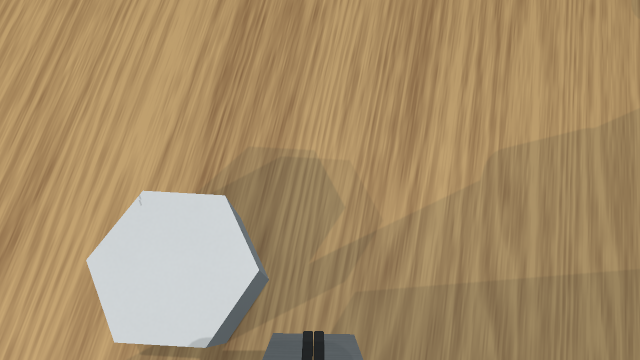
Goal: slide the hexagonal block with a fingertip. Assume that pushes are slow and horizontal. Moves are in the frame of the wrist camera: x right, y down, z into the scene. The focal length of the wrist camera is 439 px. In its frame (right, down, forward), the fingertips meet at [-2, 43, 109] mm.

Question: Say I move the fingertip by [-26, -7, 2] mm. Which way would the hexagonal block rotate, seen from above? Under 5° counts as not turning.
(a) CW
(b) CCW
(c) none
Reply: a
